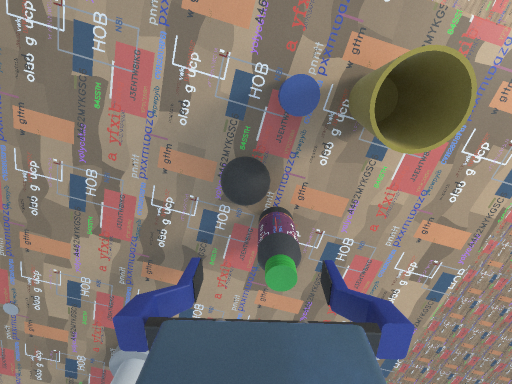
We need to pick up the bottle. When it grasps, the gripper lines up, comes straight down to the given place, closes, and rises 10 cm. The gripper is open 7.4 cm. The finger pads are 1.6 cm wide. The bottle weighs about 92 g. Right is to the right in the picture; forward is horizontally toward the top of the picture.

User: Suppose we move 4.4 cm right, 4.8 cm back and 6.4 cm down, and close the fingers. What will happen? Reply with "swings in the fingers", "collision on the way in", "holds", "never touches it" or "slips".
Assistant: collision on the way in

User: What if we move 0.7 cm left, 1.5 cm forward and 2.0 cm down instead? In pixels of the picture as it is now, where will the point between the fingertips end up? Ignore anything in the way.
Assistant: (252, 231)

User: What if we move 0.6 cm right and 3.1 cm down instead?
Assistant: (270, 242)

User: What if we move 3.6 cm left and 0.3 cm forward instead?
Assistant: (204, 265)

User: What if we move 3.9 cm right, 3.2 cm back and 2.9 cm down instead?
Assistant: (312, 281)

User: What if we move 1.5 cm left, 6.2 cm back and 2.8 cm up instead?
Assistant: (236, 382)

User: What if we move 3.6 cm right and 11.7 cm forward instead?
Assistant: (342, 60)
